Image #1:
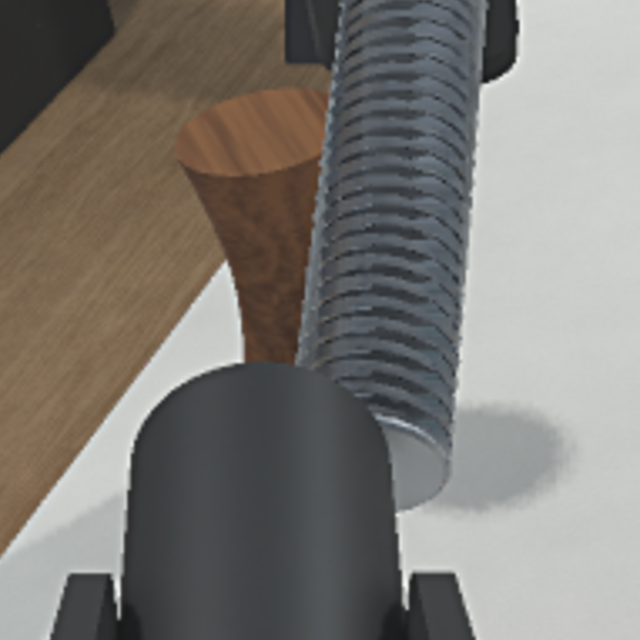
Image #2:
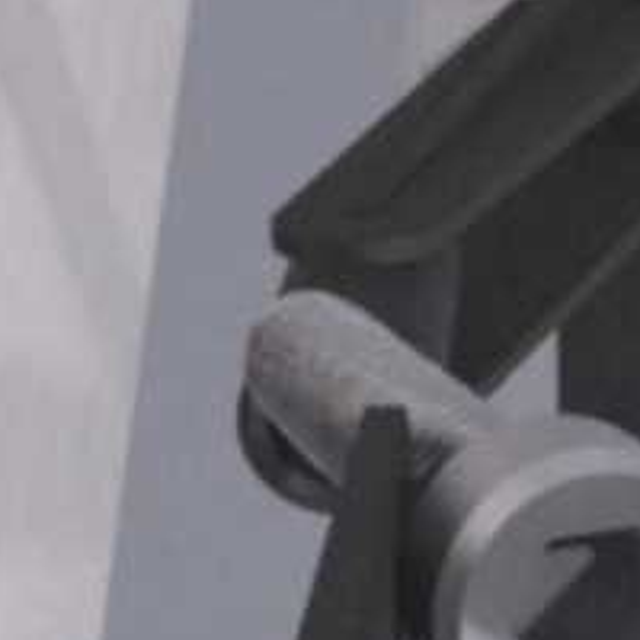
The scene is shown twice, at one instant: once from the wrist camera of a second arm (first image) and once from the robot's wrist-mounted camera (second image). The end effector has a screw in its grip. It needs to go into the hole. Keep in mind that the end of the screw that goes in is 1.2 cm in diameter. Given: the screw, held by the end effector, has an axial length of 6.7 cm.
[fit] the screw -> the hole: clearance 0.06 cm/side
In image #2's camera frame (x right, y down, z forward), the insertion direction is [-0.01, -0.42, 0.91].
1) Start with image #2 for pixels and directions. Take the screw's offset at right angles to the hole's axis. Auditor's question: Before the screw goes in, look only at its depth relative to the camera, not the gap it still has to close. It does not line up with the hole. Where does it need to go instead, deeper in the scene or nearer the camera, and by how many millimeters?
Deeper in the scene, 7 mm
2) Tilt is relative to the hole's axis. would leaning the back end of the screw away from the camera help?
yes
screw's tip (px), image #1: [366, 471]
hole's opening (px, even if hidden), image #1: [260, 473]
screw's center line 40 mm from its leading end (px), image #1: [407, 64]
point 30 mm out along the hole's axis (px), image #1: [258, 262]
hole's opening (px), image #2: [337, 424]
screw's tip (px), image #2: [308, 356]
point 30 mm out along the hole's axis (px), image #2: [299, 576]
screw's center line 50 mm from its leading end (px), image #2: [499, 525]
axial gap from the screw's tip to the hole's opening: 3 mm
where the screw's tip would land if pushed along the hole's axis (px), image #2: [311, 345]
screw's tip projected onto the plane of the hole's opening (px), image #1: [368, 494]
